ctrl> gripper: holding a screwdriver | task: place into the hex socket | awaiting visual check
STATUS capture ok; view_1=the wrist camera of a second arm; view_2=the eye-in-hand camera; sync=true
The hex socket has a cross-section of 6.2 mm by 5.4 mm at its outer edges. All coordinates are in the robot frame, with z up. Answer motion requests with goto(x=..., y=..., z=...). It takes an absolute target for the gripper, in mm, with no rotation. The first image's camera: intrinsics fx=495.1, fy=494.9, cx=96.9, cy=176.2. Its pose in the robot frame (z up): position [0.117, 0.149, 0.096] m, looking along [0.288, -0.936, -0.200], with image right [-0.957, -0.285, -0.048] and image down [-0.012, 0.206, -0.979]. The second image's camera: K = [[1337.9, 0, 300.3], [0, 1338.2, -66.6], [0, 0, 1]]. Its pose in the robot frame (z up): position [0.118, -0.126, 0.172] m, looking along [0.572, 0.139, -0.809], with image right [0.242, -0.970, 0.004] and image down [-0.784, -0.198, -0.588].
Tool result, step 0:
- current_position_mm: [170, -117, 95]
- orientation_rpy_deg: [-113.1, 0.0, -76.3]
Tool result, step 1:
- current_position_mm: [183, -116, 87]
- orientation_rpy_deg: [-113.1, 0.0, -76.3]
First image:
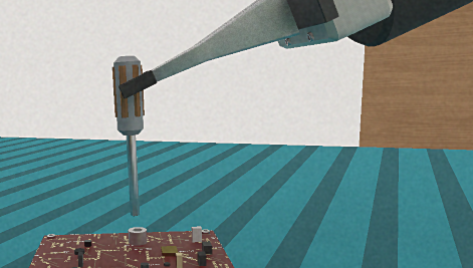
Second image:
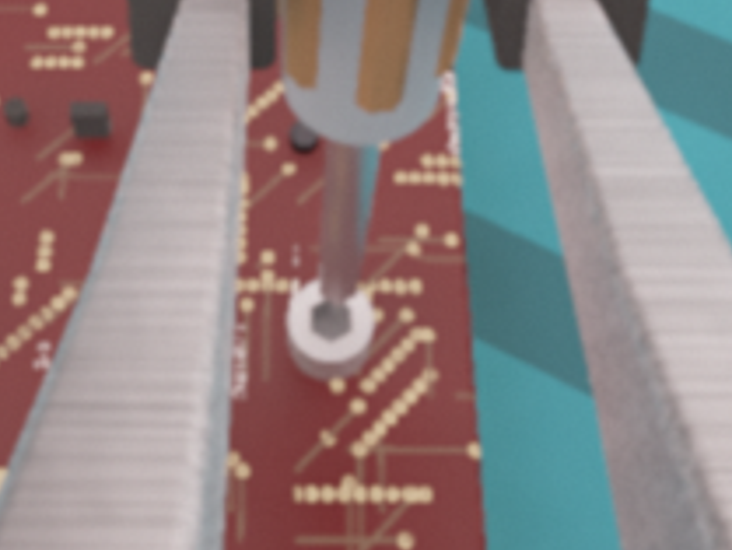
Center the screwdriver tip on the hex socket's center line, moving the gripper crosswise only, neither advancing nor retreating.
goto(x=182, y=-116, z=87)
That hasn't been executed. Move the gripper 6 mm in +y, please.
goto(x=183, y=-110, z=87)
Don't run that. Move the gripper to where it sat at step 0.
goto(x=170, y=-117, z=95)
